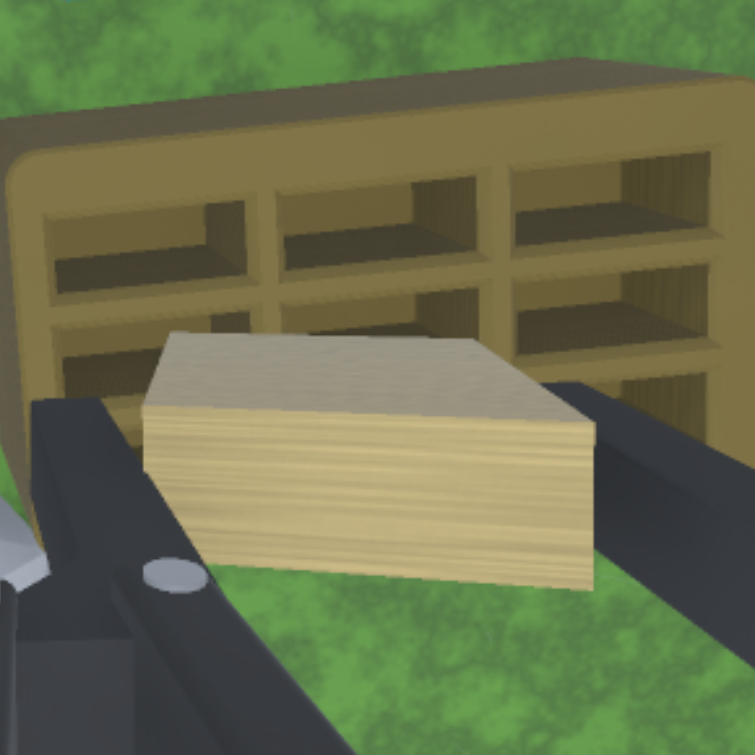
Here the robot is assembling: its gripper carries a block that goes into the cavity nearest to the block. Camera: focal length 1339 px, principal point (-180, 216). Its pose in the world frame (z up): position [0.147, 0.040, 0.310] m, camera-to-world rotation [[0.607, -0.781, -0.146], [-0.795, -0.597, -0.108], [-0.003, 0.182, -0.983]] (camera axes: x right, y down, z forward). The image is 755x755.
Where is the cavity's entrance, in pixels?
(152, 249)
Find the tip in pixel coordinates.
(317, 389)
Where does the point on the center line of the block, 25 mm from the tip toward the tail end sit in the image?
(330, 423)
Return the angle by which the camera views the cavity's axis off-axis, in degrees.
18.1
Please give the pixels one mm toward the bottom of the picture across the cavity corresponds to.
4.9
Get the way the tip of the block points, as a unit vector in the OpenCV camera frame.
[0.29, -0.03, 0.96]
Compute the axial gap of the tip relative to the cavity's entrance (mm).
89.7
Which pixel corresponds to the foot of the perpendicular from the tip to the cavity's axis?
(315, 388)
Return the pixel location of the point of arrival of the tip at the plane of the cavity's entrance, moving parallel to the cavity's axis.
(153, 250)
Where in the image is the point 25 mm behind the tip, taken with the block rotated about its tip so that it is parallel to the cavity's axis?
(396, 457)
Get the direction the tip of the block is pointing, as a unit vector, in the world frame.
[0.06, -0.32, -0.95]
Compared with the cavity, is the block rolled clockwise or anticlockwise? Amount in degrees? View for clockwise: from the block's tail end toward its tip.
4.1 degrees clockwise
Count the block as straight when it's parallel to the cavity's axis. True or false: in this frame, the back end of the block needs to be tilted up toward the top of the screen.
False
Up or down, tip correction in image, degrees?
Up 8.2°
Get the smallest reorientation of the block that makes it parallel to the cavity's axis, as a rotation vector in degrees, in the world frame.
[19, 4, 0]
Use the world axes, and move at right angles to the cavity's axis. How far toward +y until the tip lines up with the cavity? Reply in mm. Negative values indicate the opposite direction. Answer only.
0.3
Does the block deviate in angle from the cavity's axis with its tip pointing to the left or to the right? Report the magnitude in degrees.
16.9 degrees right
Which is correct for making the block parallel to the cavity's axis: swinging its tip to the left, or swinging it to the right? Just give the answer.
left
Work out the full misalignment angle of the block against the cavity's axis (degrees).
18.9
